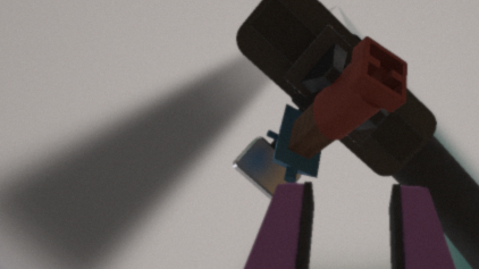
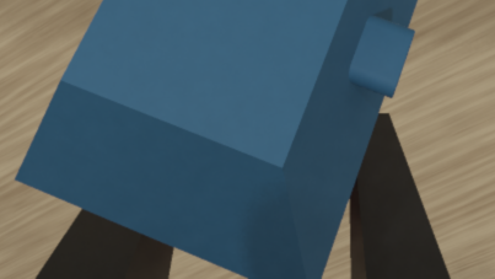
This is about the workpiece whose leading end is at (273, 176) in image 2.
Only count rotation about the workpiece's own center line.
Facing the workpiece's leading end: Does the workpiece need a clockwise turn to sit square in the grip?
yes
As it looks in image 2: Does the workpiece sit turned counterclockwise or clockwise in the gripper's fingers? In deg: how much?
clockwise, 19.0 deg
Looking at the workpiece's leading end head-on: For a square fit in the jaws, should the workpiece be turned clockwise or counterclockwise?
clockwise
